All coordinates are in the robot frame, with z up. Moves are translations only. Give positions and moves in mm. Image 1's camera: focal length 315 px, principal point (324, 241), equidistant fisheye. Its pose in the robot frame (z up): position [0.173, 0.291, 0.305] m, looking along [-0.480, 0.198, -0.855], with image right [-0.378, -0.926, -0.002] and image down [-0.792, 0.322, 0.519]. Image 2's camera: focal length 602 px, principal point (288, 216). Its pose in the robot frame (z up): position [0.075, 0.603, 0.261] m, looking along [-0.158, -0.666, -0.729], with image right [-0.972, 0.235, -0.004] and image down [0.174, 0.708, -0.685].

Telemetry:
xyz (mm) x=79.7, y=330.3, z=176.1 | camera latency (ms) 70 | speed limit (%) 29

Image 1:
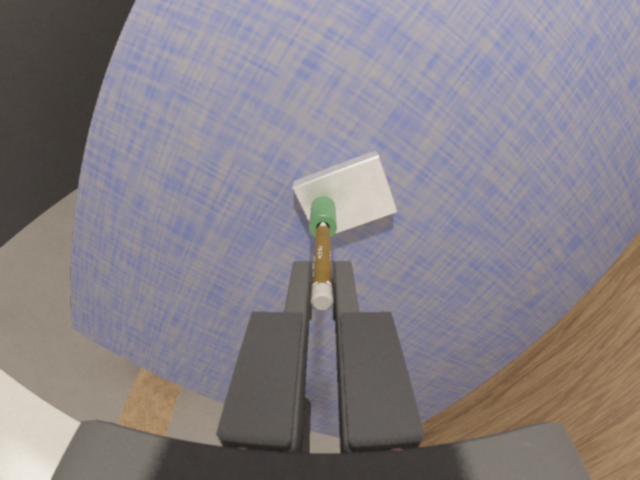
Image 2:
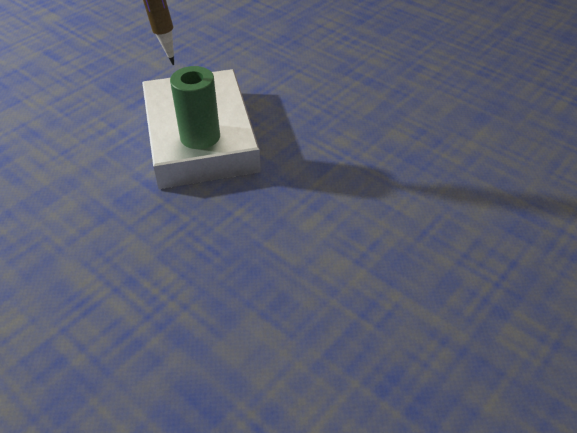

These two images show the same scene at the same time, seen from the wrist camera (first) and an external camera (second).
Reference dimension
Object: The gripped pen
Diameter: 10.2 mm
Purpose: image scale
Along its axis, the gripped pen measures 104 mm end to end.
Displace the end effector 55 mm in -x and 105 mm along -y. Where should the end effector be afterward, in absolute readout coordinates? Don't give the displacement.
x=24.7, y=225.3, z=176.1

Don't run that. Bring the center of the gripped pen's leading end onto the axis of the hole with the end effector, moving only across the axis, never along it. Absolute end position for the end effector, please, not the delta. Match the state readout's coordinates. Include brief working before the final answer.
Now at x=79.7, y=330.3, z=176.1
Move by x=-8.1, y=3.5, z=0.0
x: 79.7 - 8.1 = 71.6
y: 330.3 + 3.5 = 333.8
z: 176.1 + 0.0 = 176.1
Final answer: x=71.6, y=333.8, z=176.1

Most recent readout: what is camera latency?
70 ms
